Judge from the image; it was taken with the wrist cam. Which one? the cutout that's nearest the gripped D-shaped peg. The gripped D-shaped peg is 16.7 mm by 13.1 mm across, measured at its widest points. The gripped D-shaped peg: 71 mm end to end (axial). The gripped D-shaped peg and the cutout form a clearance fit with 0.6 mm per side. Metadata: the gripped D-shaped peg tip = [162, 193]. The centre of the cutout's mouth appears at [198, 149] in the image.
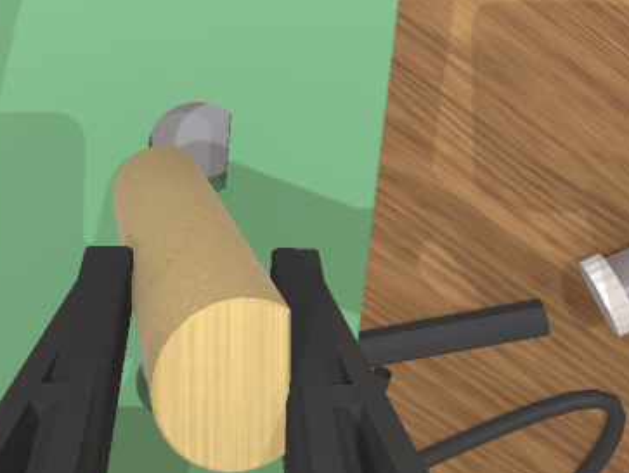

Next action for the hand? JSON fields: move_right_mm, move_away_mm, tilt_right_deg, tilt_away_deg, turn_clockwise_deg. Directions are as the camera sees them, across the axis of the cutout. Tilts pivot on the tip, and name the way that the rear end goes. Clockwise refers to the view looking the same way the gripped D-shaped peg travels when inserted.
{"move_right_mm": 5.4, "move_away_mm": -5.0, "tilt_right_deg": -8, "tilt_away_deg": 13, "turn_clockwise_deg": 3}
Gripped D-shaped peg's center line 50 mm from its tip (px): [207, 303]
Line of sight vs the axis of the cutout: 24°
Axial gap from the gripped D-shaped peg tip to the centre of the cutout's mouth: 8.2 mm
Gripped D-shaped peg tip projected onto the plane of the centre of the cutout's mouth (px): [165, 172]
